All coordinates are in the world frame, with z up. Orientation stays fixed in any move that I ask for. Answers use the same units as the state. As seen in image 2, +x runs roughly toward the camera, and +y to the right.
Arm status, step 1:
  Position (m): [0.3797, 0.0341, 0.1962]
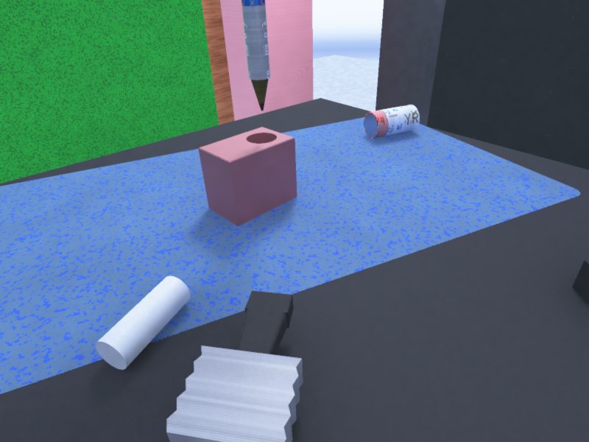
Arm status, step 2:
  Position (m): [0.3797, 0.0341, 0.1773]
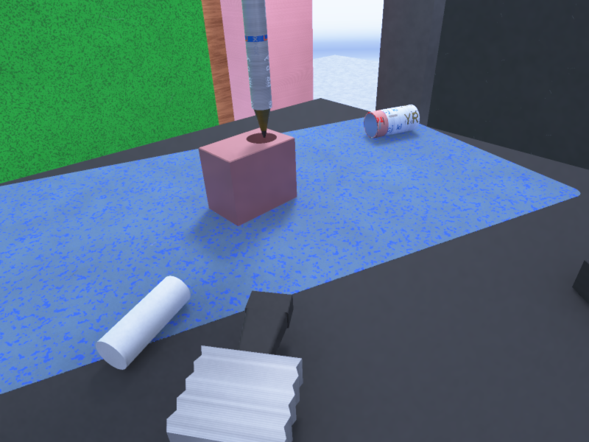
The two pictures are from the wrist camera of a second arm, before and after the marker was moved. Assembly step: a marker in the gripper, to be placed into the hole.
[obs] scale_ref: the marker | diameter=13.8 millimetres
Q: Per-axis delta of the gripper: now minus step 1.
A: [0.0000, 0.0000, -0.0189]
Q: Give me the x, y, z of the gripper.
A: [0.3797, 0.0341, 0.1773]
